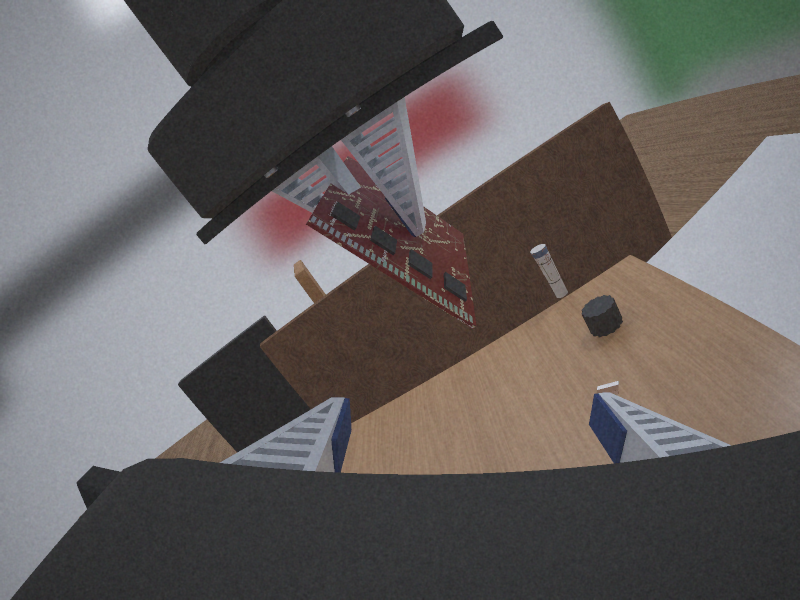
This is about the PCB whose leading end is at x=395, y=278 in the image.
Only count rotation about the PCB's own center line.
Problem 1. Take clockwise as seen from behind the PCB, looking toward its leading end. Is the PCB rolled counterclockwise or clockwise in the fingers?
clockwise
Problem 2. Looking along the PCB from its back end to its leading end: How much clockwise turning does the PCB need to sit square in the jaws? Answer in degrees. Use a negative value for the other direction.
-20
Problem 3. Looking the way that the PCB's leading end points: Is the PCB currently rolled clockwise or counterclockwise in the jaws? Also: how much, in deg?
20° clockwise
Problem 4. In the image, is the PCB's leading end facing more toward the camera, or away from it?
toward
